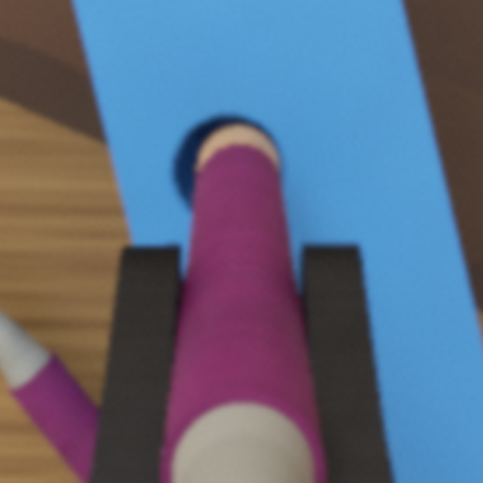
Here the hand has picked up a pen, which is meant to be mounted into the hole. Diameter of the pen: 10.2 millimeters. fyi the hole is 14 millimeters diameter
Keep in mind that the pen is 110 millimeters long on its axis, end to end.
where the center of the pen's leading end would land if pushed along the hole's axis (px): (238, 162)
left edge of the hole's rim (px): (174, 171)
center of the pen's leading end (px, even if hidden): (238, 164)
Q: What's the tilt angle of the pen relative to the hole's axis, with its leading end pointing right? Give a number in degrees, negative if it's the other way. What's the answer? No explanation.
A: 0
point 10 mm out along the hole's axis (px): (227, 189)
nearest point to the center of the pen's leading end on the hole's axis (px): (228, 173)
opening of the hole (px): (228, 171)
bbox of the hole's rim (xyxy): [174, 117, 281, 224]
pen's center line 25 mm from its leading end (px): (239, 215)
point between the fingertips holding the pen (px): (241, 271)
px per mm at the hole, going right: 7.8
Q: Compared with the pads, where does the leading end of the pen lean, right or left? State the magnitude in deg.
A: 0 degrees
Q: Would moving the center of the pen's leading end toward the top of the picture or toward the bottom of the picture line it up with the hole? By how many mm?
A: 1.1 mm down
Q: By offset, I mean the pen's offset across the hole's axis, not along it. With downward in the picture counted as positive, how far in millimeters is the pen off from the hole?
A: -1.1 mm
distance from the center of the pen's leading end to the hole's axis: 1.7 mm
